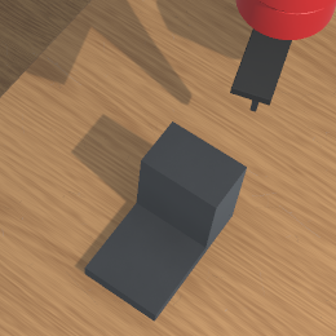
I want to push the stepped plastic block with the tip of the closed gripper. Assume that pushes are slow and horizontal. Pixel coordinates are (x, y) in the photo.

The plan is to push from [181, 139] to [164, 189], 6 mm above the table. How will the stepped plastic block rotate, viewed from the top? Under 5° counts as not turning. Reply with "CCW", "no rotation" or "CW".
CCW
